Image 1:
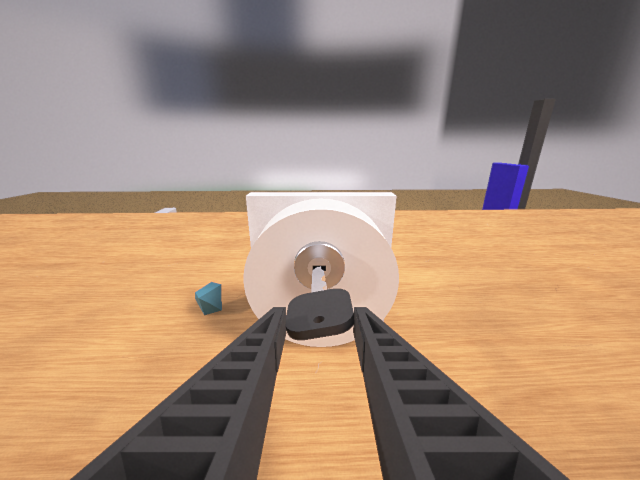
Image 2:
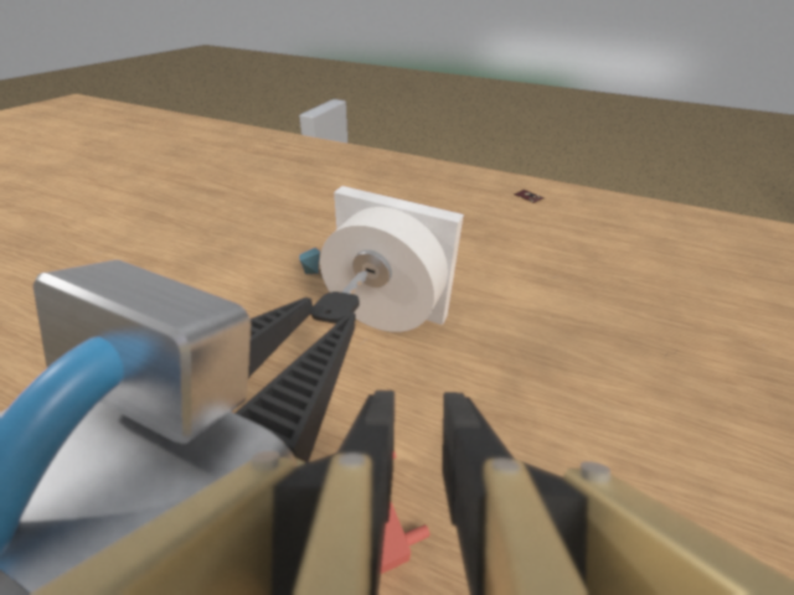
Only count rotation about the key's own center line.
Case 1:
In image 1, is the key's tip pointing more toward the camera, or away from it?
away
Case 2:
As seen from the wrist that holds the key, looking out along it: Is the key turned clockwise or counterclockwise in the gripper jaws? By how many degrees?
counterclockwise, 11°
